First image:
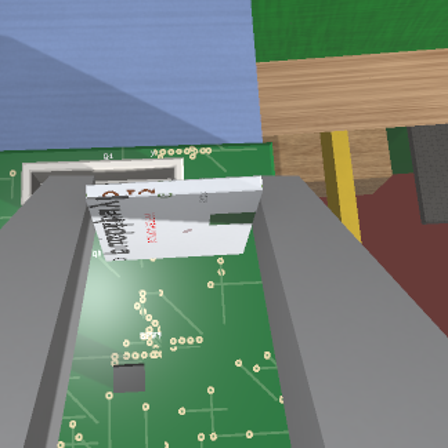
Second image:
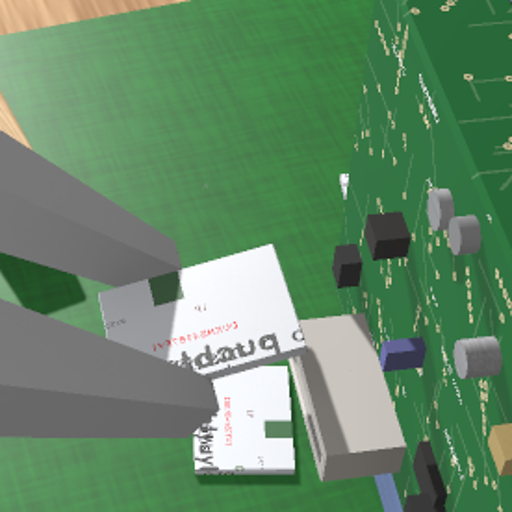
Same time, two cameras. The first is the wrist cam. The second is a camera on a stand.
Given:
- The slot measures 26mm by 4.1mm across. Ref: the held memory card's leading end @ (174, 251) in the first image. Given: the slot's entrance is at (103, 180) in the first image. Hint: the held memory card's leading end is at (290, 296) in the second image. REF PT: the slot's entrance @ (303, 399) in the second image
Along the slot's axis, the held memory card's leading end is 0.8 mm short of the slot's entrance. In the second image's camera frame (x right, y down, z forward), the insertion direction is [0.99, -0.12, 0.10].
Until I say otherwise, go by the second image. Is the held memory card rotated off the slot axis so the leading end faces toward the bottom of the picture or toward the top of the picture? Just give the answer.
up

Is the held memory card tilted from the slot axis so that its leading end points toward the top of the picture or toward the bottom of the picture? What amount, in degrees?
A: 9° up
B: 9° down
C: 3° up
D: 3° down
A

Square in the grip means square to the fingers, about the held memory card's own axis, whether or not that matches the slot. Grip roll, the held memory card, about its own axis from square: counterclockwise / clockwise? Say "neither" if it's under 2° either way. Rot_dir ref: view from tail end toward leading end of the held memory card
counterclockwise

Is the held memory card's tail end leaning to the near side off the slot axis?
no

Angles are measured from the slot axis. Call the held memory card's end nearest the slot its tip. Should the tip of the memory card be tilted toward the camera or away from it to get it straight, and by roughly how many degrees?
Away from the camera, 8°

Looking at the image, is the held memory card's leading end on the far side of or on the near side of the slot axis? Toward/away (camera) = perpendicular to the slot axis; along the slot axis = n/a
near side

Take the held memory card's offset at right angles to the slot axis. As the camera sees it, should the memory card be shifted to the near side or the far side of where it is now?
the far side

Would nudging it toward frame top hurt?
Yes

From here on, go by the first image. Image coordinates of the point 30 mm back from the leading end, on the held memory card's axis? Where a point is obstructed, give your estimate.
(174, 192)

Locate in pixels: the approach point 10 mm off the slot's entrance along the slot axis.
(100, 170)

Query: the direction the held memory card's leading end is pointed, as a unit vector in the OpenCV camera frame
[0.00, 0.50, 0.87]

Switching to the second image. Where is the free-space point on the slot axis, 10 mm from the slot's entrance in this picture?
(246, 406)

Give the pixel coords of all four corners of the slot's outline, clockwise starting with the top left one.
(289, 335), (321, 453), (318, 467), (287, 350)

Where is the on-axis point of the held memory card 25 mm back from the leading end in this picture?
(148, 336)

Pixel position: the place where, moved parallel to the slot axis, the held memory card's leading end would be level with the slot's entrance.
(294, 296)

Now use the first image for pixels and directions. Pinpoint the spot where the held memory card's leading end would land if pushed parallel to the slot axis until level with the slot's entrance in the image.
(174, 252)

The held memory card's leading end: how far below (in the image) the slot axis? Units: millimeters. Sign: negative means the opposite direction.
+12.7

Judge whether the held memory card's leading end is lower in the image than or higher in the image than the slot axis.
lower
